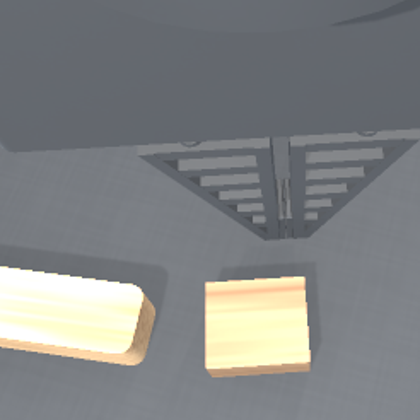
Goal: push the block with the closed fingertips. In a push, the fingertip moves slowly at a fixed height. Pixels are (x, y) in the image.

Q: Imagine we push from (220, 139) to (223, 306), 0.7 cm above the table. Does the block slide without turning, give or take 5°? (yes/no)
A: no
